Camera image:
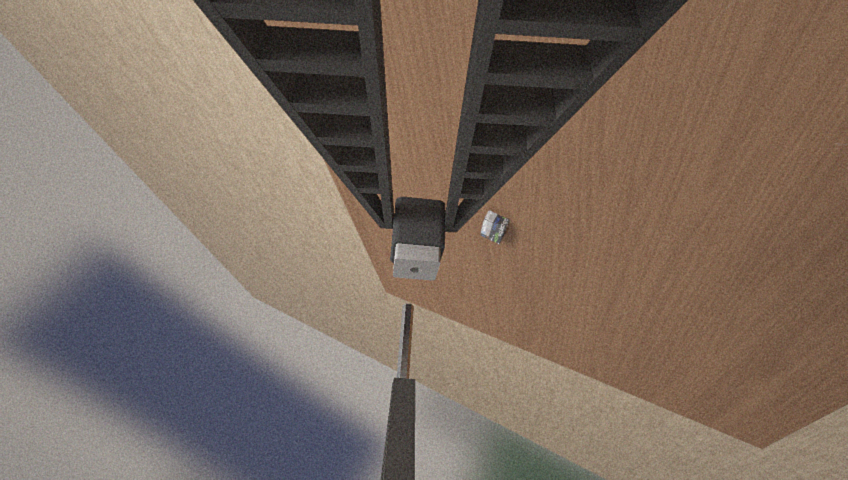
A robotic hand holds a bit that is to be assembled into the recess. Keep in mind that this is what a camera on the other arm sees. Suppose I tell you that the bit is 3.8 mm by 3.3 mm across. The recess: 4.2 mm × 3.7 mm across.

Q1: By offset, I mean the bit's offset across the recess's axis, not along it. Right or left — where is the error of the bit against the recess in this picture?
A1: Left
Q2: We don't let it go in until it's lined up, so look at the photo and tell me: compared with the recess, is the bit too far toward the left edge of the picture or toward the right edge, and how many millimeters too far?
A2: Toward the left edge, 1.8 mm
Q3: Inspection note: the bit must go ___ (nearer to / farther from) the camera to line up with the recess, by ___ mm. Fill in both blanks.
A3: Nearer to, 3.7 mm
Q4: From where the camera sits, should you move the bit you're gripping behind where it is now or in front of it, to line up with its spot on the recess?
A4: In front
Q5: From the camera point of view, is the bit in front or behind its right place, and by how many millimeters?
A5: Behind, 3.7 mm
